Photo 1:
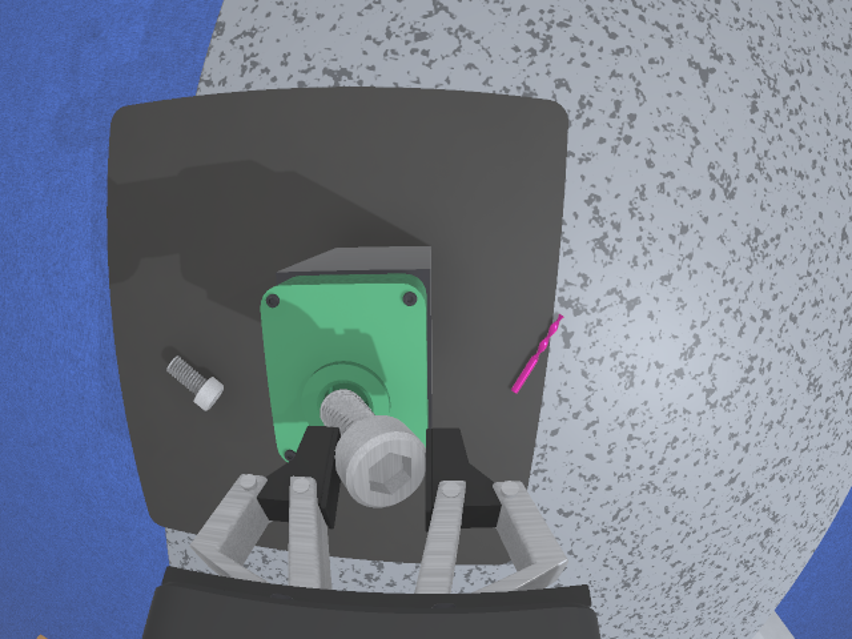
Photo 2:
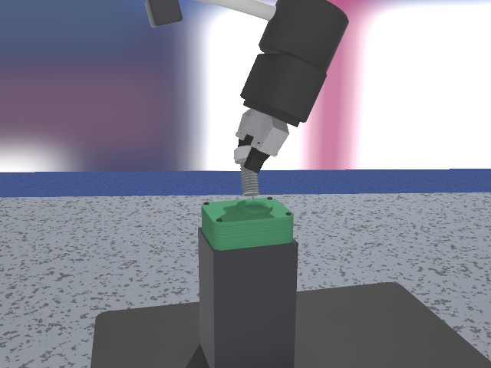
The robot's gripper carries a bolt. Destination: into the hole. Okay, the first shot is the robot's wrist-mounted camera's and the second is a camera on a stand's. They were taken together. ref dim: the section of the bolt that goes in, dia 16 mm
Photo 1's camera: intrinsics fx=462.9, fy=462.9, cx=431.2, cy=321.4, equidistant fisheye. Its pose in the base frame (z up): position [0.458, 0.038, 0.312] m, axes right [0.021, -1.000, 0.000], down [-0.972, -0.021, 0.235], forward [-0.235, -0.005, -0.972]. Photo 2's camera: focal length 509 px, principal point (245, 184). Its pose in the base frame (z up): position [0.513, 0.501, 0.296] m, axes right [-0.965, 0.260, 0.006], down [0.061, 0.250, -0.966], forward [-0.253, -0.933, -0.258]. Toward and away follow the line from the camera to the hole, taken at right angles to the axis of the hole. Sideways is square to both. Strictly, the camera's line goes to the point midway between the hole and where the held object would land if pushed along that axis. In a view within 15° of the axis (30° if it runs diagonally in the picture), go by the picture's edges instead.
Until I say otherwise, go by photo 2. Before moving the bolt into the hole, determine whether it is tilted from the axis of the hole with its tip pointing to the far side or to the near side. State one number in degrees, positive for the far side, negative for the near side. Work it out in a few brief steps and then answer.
If it were straight, the bolt would be seen about 74° from end-on
It's seen about 101° from end-on
Its tail end leans 101 - 74 = 27° to the far side, so its tip points to the near side
Answer: -27
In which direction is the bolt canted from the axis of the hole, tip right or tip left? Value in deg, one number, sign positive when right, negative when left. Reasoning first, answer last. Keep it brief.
Tip at (250, 194)
30 mm back along its center line: (247, 163)
If it were straight, that would be at (251, 162)
The difference has a component of 3.3 px left
At about 1.09 px/mm, that's 3.3 / 1.09 = 3.0 mm
Its tail end leans asin(3.0 / 30) = 6° that way, so its tip points right
Answer: 6
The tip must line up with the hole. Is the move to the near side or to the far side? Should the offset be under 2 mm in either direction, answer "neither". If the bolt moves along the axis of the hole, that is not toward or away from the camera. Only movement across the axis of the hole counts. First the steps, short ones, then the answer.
Photo 2: tip at (250, 194), hole at (254, 204)
Photo 1: tip at (340, 409), hole at (344, 406)
Let g be the gap along the axis, d the offset away from photo 2's camera, and s the offset to the right in photo 2
s ≈ -3.5 mm
In photo 2 it looks 9.2 mm out along the axis: 0.96 g + 0.3 d = 9.2
In photo 1 it looks -1.0 mm across the axis (right is positive): 0.99 d + 0.13 s = -1.0
Solving: g = 9.8 mm, d = -0.6 mm
Answer: neither
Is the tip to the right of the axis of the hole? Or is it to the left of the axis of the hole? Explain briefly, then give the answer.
Tip at (250, 194), hole at (254, 204)
Gap along the axis ≈ 9.8 mm
Pushed straight in, it lands at (250, 204)
Its miss has a component of 3.7 px left
Scale that way ≈ 1.08 px/mm
Offset = 3.7 / 1.08 = 3.4 mm
Answer: left
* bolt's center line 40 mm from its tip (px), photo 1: (384, 466)
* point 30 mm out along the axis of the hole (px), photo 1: (328, 445)
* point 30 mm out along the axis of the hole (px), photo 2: (254, 173)
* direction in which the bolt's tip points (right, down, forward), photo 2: [0.09, 0.97, -0.22]
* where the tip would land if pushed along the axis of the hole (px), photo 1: (345, 398)
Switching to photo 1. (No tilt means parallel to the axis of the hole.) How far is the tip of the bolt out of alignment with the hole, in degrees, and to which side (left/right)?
26 degrees, left
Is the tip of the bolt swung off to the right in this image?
No.
